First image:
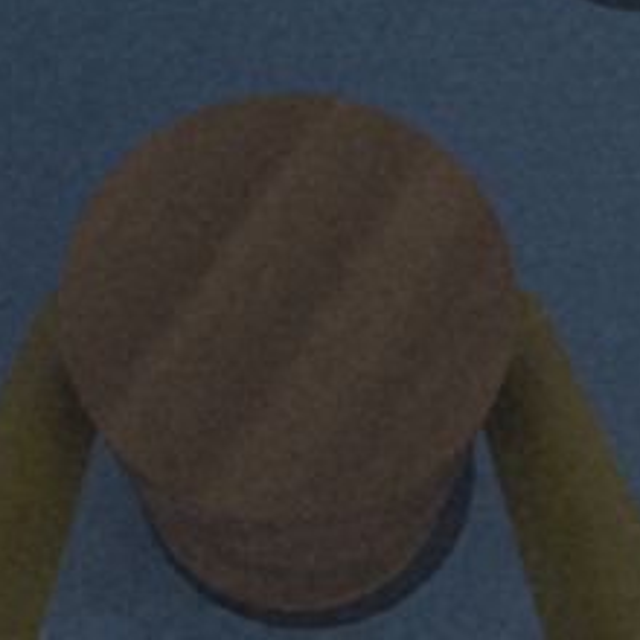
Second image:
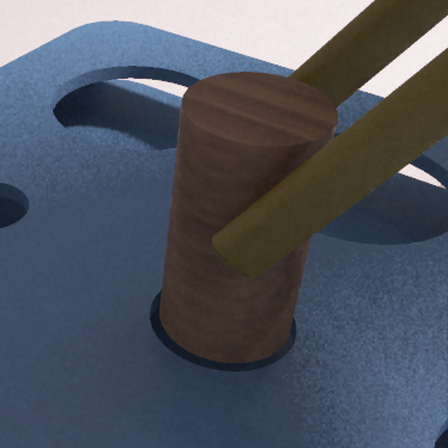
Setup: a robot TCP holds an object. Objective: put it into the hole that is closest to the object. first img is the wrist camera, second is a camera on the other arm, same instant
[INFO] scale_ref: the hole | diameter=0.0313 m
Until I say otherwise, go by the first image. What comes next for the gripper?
It's lined up and straight, so guide it straight in.
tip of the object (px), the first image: (295, 465)
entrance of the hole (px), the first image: (306, 466)
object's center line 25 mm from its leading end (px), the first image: (292, 401)
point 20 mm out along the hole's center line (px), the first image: (307, 417)
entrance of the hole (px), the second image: (222, 319)
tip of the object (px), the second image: (224, 317)
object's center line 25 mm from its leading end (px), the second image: (239, 223)
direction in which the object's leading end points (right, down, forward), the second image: [0.02, 0.80, 0.60]
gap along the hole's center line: 0.2 cm
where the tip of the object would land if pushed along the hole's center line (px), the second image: (223, 322)
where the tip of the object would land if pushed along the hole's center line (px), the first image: (295, 468)
